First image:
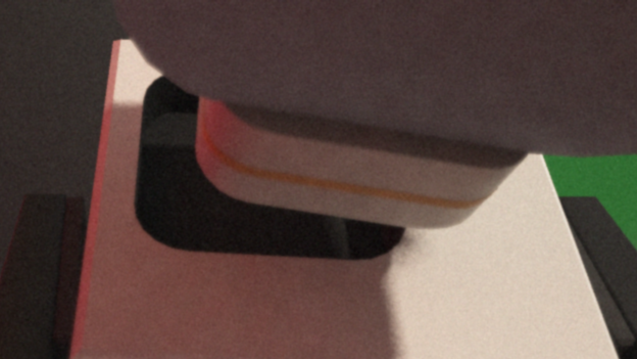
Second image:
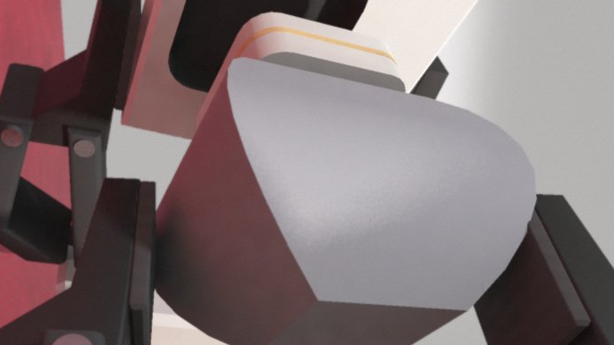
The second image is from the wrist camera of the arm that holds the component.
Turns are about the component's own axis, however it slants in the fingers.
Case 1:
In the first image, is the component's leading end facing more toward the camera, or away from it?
Away

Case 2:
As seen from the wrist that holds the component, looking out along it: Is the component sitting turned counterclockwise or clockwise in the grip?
Clockwise
